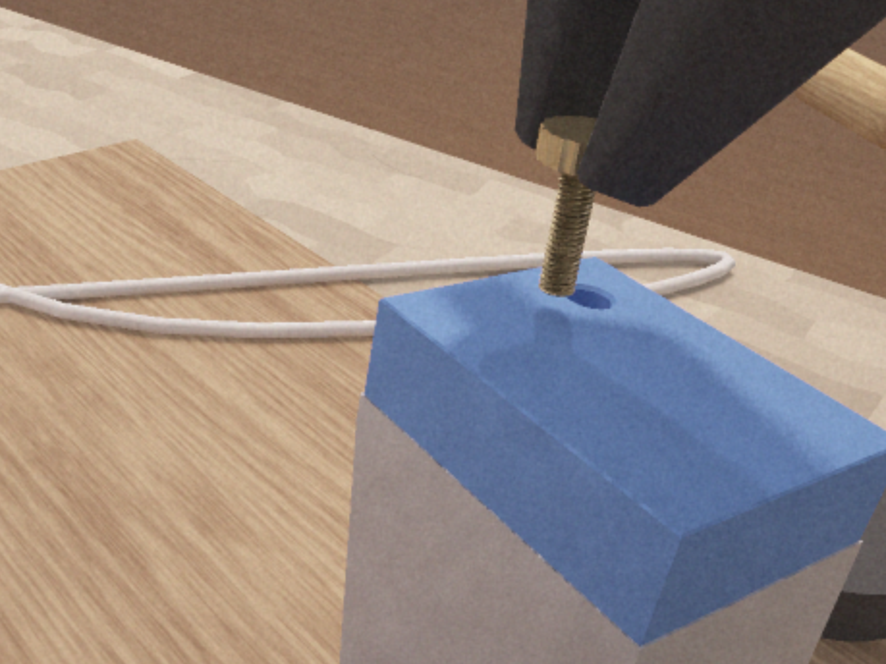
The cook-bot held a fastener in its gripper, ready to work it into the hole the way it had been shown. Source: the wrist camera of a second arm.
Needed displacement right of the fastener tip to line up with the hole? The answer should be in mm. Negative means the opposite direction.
5
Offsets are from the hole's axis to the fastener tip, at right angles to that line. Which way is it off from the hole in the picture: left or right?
Left
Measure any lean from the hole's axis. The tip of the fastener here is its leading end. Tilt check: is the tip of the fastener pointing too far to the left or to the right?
right
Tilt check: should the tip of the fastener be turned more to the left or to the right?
left
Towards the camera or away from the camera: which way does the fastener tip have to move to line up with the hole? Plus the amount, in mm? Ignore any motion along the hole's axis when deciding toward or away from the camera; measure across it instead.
7 mm away
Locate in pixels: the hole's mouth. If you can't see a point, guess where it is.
(590, 296)
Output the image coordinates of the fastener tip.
(556, 289)
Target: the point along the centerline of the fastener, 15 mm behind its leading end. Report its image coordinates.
(577, 184)
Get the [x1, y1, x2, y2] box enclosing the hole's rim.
[567, 285, 612, 307]
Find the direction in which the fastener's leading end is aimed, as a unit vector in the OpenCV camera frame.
[-0.08, 0.85, 0.52]
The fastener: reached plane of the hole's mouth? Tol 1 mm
no
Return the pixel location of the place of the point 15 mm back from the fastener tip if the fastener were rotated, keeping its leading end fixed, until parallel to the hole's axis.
(583, 185)
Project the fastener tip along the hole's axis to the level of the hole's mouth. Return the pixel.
(551, 308)
